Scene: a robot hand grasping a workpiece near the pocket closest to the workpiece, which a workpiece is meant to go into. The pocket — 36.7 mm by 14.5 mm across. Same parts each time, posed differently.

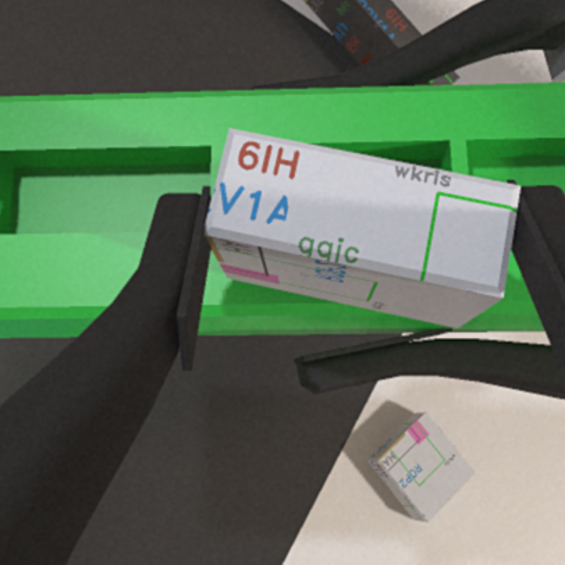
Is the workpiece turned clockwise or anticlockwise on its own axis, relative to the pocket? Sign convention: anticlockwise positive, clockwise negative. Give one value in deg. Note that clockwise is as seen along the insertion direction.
-13
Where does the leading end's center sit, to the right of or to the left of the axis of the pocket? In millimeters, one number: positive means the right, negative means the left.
1
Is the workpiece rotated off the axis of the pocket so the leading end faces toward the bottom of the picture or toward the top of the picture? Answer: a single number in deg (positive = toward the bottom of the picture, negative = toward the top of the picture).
0
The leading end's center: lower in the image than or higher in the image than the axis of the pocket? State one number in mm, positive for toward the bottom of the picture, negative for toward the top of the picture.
13
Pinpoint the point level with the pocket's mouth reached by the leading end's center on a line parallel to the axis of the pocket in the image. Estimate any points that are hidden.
(348, 262)
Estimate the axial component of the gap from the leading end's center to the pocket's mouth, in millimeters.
2 mm

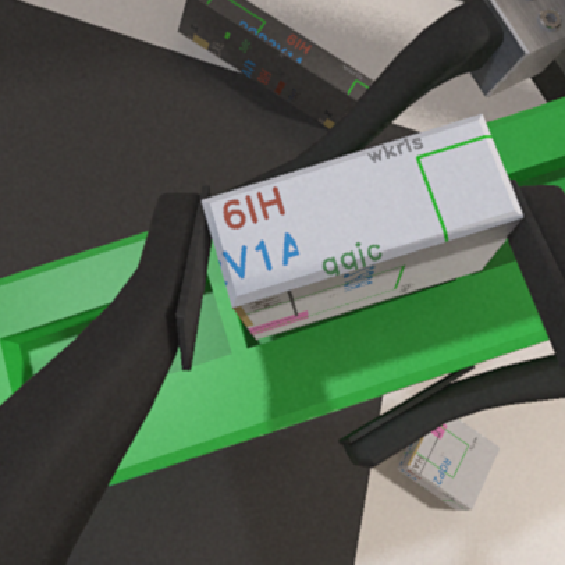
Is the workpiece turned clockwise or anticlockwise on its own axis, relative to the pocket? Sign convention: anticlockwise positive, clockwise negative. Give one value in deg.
-1
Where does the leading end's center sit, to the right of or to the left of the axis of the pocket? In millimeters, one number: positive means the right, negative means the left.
2
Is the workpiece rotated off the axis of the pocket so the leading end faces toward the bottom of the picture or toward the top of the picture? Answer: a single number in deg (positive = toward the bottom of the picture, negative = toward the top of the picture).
1
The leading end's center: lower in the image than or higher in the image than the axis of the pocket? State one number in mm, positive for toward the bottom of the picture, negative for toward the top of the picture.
0
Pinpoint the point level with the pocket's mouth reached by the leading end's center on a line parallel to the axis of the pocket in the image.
(351, 274)
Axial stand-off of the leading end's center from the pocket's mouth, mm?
Unclear when looking along the axis: about 4 to 20 mm. A side view would settle it.
